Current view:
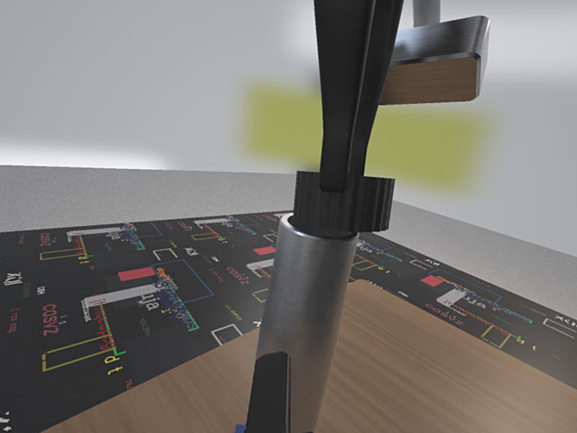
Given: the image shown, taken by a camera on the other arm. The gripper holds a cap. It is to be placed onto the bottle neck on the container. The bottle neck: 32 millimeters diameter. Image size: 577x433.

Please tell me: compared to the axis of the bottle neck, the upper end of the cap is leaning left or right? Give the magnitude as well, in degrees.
5 degrees left
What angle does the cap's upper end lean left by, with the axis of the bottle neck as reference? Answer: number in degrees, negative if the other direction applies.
+5
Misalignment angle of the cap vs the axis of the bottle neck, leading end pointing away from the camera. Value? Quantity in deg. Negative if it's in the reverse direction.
-7
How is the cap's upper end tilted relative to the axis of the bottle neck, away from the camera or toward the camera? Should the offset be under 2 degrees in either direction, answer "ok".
away
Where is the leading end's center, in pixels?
(339, 221)
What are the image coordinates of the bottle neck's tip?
(319, 224)
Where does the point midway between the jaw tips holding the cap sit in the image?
(343, 190)
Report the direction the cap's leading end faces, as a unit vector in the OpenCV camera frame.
[-0.08, 0.98, 0.15]
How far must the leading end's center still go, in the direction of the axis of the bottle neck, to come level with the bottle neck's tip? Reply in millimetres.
3.0 mm
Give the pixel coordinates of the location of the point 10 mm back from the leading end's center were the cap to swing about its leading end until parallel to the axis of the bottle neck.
(344, 197)
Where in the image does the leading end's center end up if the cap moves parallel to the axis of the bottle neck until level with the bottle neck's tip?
(337, 228)
